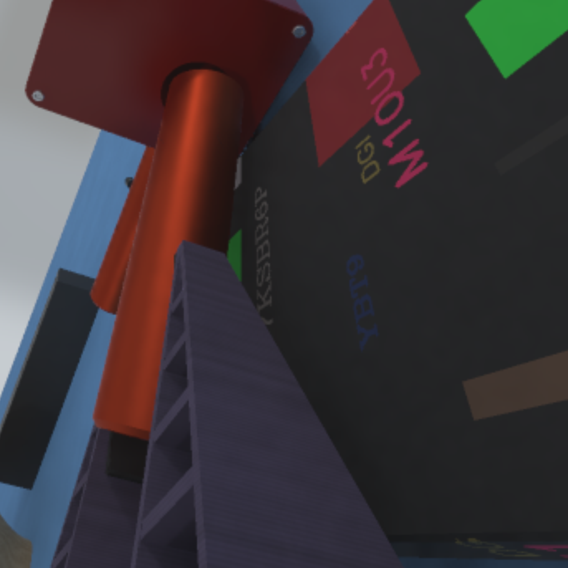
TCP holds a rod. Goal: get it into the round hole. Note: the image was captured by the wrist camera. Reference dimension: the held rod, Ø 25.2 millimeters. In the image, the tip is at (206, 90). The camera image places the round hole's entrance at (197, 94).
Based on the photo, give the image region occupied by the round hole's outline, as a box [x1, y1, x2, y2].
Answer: [160, 61, 234, 125]
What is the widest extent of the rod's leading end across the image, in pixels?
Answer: 67 px
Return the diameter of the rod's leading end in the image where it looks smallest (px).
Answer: 40 px
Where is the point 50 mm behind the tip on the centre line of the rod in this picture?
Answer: (182, 234)
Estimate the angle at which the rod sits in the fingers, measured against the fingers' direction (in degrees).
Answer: 25 degrees
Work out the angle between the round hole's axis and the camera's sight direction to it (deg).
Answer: 30 degrees
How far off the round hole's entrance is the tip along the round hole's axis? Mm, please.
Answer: 5.3 mm
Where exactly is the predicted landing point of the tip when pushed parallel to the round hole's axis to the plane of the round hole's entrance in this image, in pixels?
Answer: (206, 83)
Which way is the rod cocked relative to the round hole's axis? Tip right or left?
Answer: Right
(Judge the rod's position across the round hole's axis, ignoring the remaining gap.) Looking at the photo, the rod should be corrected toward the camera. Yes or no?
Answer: No
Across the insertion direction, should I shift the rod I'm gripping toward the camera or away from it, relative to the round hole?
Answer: I should shift it away from the camera.
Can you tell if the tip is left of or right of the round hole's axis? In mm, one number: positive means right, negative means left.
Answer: 3.5
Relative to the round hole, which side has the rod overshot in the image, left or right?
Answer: Right
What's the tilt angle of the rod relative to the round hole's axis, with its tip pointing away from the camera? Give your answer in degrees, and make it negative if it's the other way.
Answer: -22
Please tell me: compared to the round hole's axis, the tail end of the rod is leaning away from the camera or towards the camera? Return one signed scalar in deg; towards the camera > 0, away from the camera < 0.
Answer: -22
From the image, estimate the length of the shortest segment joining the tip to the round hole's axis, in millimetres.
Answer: 5.4 mm
